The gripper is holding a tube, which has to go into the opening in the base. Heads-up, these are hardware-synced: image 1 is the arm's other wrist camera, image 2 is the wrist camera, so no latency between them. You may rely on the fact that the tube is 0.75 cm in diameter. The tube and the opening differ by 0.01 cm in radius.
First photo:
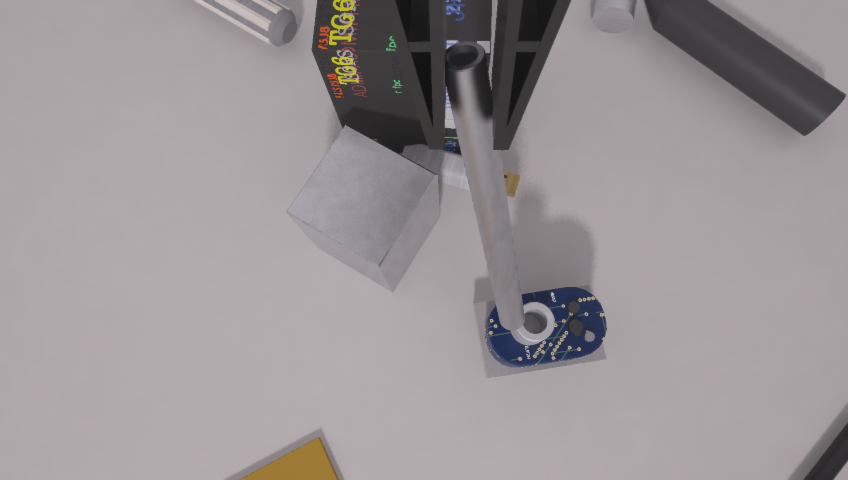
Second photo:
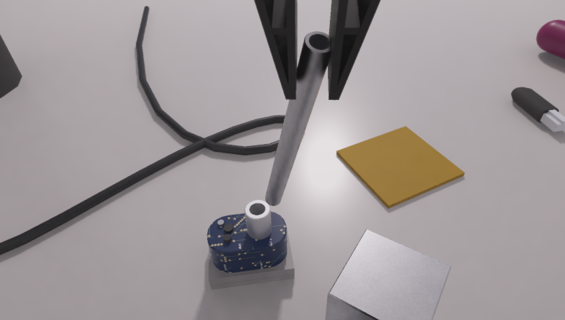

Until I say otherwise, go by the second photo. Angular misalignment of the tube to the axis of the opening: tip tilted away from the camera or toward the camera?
Away
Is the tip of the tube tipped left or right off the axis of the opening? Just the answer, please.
Left
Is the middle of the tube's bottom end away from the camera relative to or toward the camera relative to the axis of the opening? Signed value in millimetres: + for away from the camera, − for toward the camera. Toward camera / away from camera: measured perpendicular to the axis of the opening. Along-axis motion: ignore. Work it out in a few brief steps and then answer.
Tip at (273, 198), opening at (257, 209)
Gap along the axis ≈ 7.2 mm
Pushed straight in, it lands at (273, 208)
Its miss has a component of 1.4 px toward the camera
Scale that way ≈ 1.6 px/mm
Offset = 1.4 / 1.6 = 0.9 mm
Answer: -0.9
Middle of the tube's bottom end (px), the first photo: (512, 318)
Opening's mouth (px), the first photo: (534, 321)
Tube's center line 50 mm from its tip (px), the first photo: (493, 221)
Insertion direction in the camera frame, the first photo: [0.04, 0.25, 0.97]
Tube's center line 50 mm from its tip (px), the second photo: (289, 141)
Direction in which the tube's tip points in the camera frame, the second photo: [-0.14, 0.48, 0.87]
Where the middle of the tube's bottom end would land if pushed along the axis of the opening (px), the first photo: (509, 321)
